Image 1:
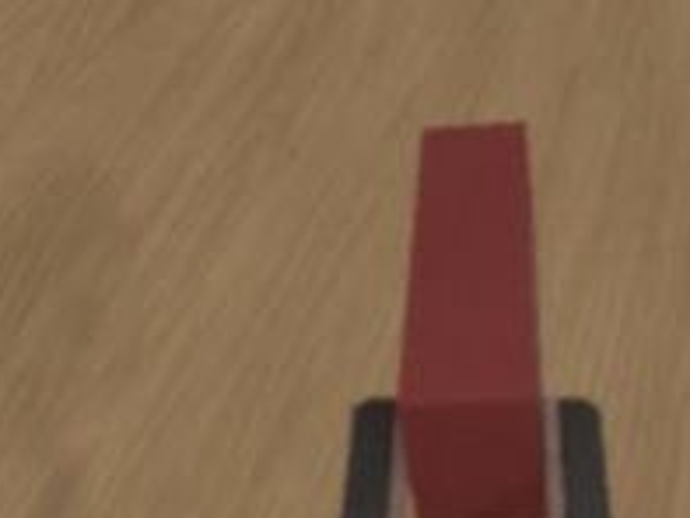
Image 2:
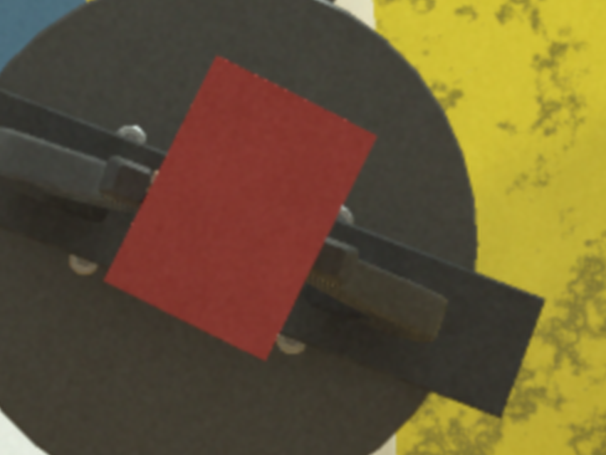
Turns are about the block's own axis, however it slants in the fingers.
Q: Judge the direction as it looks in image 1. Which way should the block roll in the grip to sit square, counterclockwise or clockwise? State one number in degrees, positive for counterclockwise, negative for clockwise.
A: -5
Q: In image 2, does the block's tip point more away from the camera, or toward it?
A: toward
